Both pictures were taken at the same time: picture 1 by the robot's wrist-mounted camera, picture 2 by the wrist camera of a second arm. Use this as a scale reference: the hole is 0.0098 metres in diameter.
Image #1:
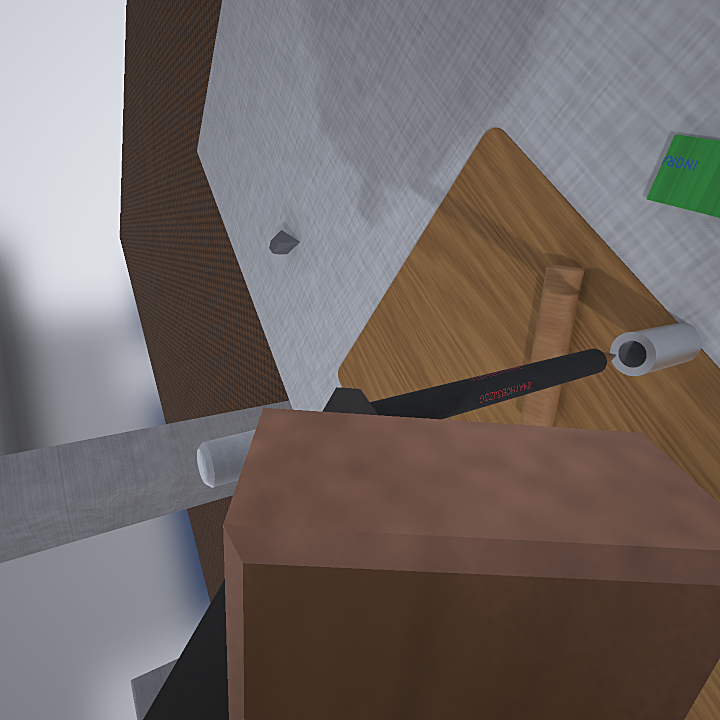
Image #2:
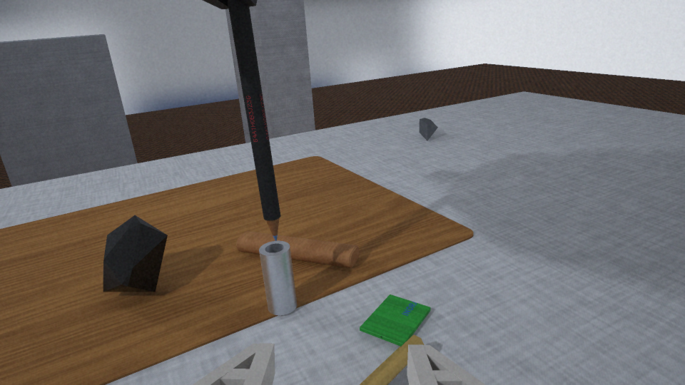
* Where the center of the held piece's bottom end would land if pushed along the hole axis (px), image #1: (617, 354)
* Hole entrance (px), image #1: (632, 354)
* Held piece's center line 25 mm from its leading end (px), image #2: (269, 196)
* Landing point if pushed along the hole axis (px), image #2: (276, 243)
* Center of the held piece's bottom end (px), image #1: (615, 355)
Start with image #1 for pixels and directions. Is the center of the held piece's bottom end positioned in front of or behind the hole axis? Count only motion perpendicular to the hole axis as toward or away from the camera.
Behind
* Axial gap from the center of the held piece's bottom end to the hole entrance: 1.7 mm
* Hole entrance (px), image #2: (274, 248)
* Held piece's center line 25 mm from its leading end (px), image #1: (575, 365)
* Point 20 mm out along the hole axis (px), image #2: (269, 213)
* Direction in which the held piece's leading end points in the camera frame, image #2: [0.08, 0.92, 0.38]
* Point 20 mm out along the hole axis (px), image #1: (601, 361)
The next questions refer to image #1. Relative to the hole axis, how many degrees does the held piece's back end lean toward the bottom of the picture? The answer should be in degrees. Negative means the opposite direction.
1.1
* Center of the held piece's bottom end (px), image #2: (275, 240)
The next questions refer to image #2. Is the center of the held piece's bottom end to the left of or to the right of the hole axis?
Right
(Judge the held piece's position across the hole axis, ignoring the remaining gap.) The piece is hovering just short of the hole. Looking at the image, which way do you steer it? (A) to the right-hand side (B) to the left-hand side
B
